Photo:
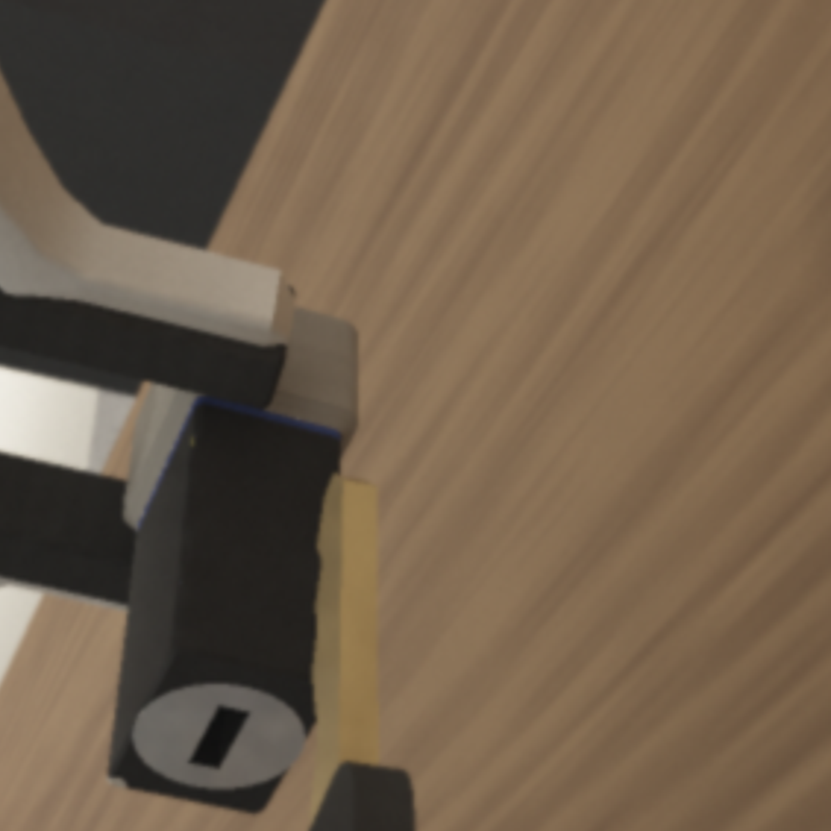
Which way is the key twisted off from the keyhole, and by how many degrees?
Counterclockwise, 5°

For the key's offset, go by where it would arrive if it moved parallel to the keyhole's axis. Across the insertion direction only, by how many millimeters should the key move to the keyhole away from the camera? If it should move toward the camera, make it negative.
+32.2 mm

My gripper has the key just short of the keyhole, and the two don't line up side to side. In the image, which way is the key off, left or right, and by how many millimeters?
Right, 8.6 mm

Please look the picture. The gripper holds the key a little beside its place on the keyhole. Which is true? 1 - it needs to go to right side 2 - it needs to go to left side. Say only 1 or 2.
2

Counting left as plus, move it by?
8.6 mm
